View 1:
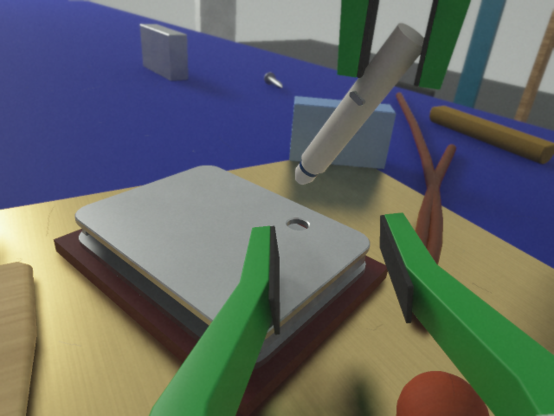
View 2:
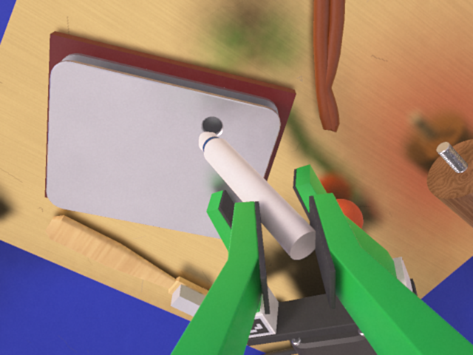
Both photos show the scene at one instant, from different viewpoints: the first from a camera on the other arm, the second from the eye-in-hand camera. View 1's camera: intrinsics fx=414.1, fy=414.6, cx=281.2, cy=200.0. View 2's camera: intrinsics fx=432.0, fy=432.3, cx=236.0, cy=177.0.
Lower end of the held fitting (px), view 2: x=204, y=137
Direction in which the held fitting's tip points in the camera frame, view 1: [-0.45, 0.59, 0.67]
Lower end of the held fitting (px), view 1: x=300, y=180
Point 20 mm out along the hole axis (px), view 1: x=303, y=176

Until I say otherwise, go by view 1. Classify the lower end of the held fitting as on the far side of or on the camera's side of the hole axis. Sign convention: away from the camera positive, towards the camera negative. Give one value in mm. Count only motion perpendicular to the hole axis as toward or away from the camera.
4
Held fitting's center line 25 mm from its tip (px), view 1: x=336, y=133

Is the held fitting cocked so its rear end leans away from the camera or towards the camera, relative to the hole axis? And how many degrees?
17° towards

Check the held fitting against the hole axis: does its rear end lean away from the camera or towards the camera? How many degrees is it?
17° towards
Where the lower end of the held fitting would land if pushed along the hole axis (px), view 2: x=206, y=119
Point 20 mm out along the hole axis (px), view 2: x=210, y=148

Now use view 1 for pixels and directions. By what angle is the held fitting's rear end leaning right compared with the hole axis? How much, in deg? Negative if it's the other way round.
24

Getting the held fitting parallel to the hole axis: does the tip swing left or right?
Right
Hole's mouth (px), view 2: x=212, y=126
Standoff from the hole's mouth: 17 mm
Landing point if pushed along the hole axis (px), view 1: x=295, y=218
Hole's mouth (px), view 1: x=297, y=223
